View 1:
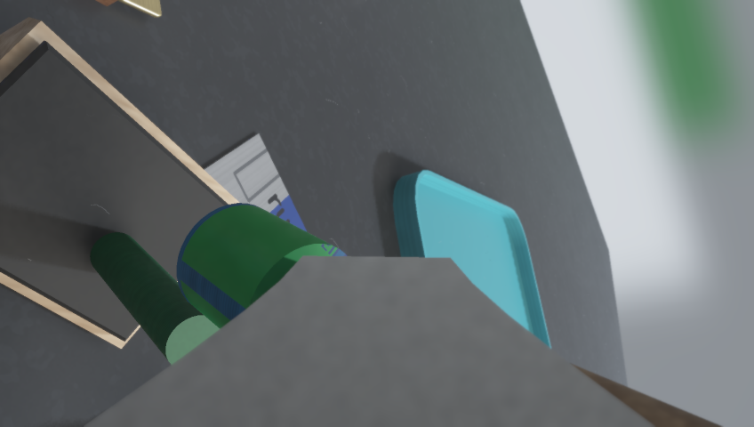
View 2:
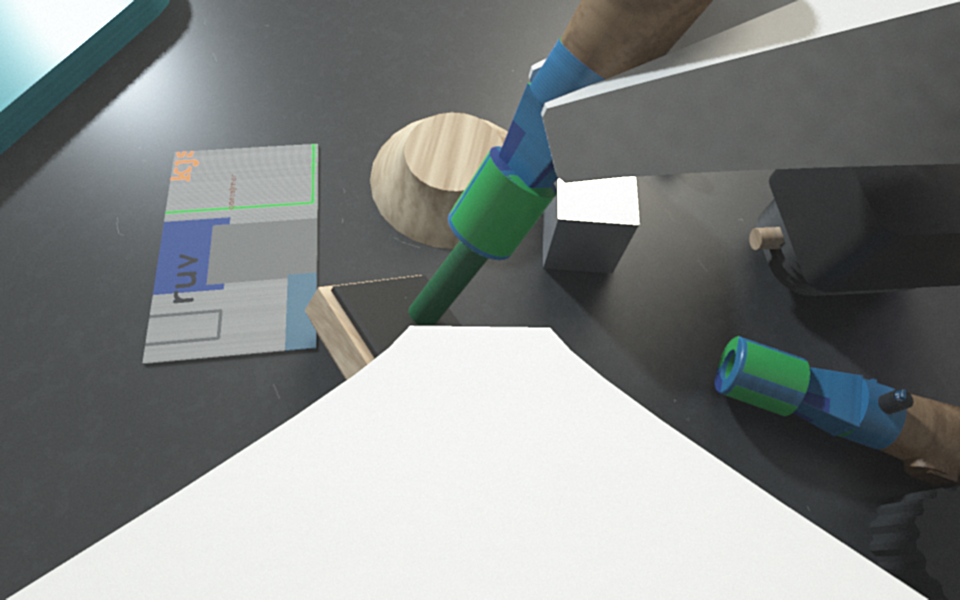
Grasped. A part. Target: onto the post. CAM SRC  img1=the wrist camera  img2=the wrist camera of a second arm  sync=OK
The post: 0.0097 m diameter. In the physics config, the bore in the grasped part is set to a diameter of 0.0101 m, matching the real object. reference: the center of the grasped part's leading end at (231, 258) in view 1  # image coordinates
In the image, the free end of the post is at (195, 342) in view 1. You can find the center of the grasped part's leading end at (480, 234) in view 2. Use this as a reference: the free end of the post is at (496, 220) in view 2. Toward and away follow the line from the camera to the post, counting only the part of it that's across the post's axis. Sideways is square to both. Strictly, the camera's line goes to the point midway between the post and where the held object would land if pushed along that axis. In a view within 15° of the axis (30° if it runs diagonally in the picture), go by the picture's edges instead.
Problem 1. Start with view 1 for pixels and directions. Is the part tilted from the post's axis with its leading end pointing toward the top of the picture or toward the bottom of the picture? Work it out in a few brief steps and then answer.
Leading end at (231, 258)
10 mm back along its center line: (265, 281)
If it were straight, that would be at (262, 282)
The difference has a component of 3.0 px toward the top of the picture
At about 6.86 px/mm, that's 3.0 / 6.86 = 0.4 mm
Its back end leans asin(0.4 / 10) = 2° that way, so its leading end points toward the bottom of the picture
Answer: down
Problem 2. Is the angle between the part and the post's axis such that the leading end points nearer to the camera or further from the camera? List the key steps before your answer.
Leading end at (231, 258)
10 mm back along its center line: (265, 281)
If it were straight, that would be at (262, 282)
The difference has a component of 1.6 px further from the camera
At about 5.29 px/mm, that's 1.6 / 5.29 = 0.3 mm
Its back end leans asin(0.3 / 10) = 2° that way, so its leading end points nearer to the camera
Answer: nearer
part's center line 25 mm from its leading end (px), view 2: (535, 154)
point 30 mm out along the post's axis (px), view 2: (565, 133)
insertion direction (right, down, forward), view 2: [-0.55, 0.66, 0.52]
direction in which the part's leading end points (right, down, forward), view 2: [-0.50, 0.68, 0.54]
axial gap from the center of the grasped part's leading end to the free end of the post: 1.0 mm
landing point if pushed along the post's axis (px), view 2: (478, 237)
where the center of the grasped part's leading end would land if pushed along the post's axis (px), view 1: (228, 256)
